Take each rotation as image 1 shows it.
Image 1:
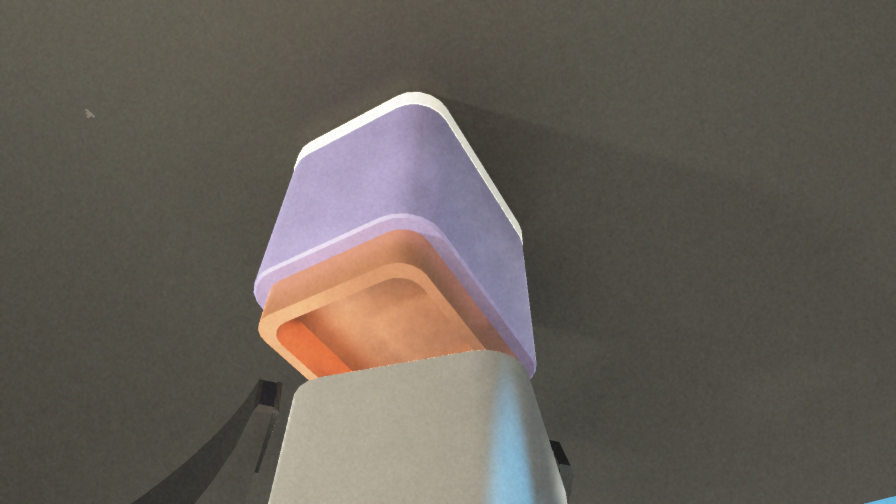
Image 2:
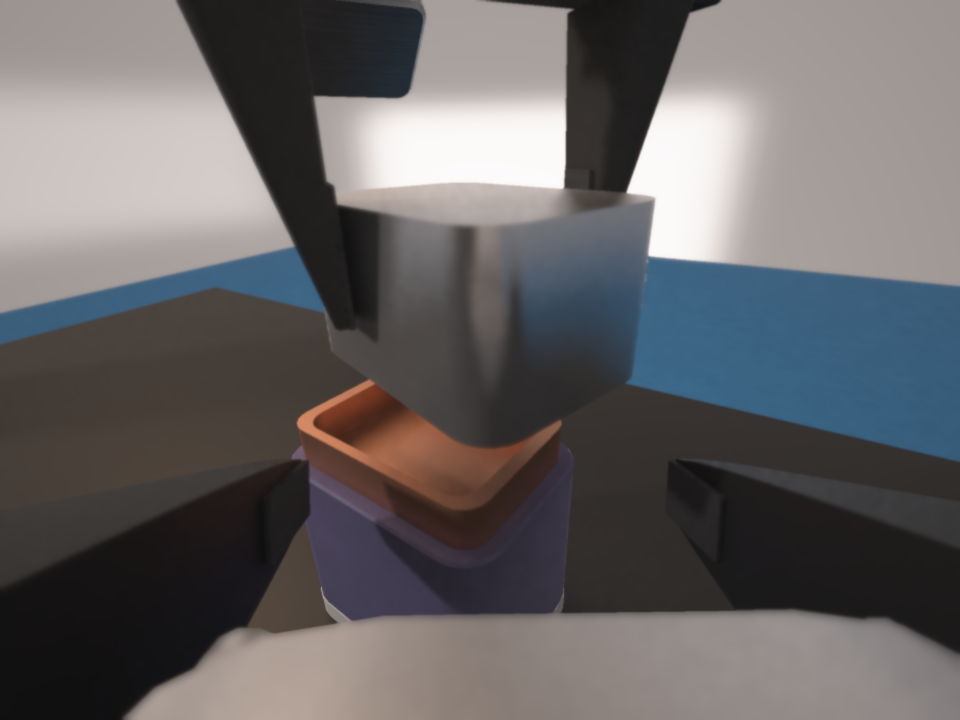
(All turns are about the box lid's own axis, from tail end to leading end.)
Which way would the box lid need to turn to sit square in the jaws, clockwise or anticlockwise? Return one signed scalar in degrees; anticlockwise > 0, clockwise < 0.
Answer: -17
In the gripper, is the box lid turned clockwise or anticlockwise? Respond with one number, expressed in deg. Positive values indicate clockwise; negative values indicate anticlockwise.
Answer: -17
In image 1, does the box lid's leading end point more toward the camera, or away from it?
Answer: away
